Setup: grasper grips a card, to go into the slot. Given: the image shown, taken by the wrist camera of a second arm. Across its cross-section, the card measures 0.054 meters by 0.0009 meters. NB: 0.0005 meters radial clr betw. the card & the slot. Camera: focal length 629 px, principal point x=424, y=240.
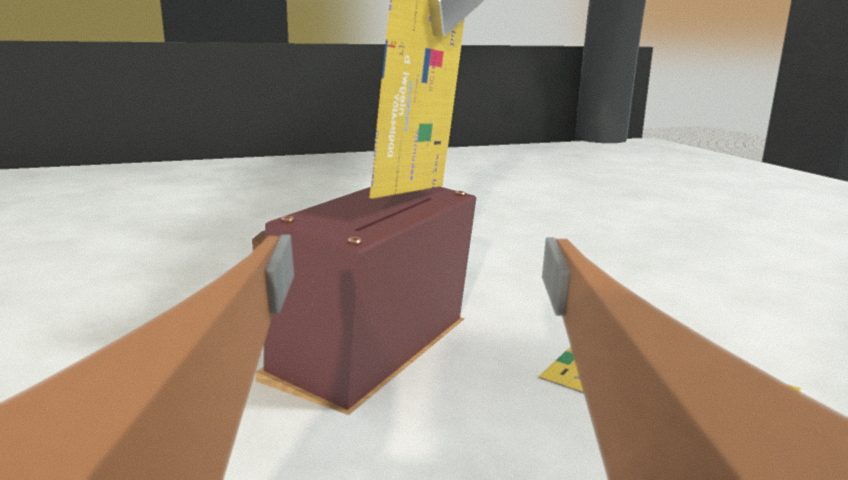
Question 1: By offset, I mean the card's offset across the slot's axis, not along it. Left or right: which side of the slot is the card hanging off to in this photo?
right

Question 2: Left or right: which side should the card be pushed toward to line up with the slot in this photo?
left

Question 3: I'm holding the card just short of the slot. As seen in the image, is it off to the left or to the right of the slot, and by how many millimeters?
To the right, 4 mm

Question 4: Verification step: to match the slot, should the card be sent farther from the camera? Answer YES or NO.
NO

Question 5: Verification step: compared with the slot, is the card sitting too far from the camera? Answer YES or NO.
YES

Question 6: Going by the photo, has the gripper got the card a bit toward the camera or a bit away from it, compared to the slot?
A bit away from the camera, 8 mm.

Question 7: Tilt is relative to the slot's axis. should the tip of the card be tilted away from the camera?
yes
